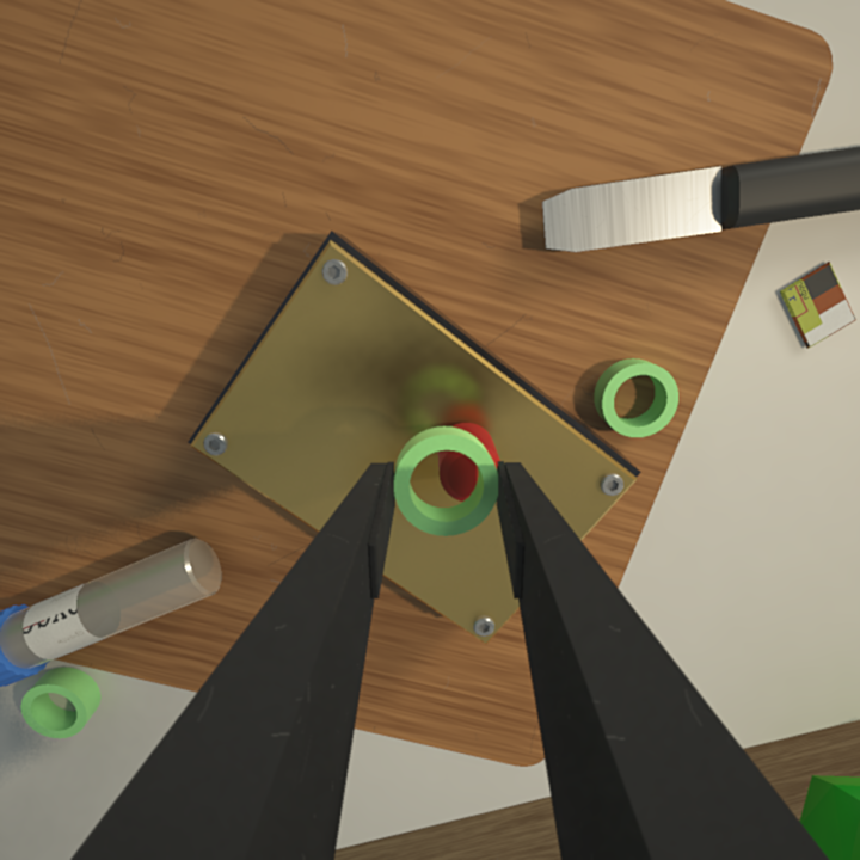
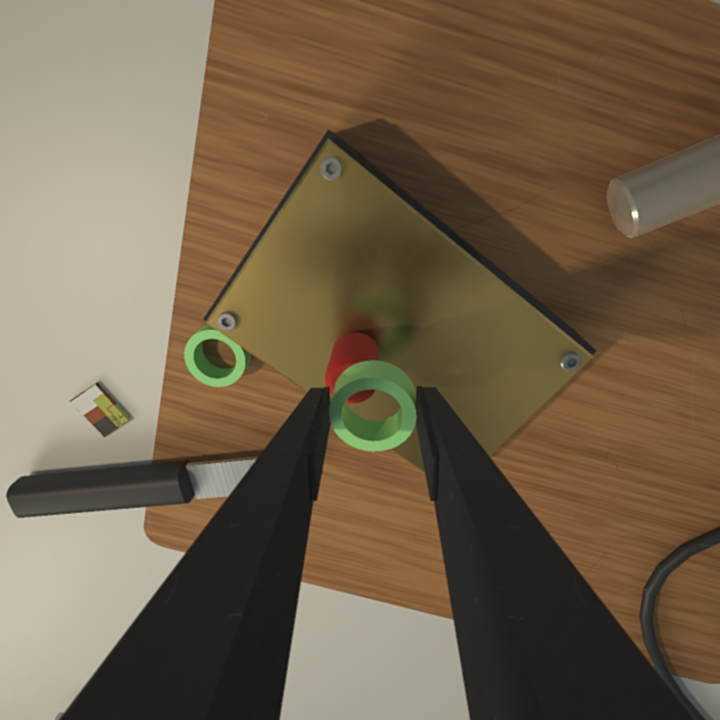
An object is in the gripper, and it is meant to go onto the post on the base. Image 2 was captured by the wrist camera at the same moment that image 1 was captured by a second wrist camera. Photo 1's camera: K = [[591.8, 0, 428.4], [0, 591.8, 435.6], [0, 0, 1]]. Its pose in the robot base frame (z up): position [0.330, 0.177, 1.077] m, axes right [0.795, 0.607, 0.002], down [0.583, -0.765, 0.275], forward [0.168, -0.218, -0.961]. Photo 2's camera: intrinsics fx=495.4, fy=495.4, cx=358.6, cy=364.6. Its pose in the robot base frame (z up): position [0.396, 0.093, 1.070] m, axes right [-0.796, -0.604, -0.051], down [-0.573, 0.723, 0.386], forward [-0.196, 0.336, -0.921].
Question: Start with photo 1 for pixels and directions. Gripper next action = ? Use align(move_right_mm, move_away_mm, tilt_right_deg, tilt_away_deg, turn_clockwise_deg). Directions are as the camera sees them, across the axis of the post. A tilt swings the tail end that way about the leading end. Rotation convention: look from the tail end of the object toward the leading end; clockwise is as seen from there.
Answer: align(6.3, 3.0, -3, 4, 0)
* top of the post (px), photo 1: (471, 476)
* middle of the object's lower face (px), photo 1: (443, 474)
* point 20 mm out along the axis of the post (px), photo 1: (478, 509)
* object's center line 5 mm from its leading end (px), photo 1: (445, 480)
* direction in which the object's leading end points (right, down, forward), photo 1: [-0.04, -0.19, 0.98]
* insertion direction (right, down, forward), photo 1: [0.00, -0.28, 0.96]
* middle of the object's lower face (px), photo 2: (374, 396)
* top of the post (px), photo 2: (351, 382)
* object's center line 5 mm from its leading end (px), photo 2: (373, 406)
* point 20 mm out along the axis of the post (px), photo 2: (345, 416)
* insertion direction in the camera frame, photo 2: [0.05, -0.39, 0.92]
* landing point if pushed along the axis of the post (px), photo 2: (374, 389)
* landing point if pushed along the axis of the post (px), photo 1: (443, 468)
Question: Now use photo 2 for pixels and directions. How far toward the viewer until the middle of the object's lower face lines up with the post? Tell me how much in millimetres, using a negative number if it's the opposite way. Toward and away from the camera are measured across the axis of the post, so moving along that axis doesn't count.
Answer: 1.4
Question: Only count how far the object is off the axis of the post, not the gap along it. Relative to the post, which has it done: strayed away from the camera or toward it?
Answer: away
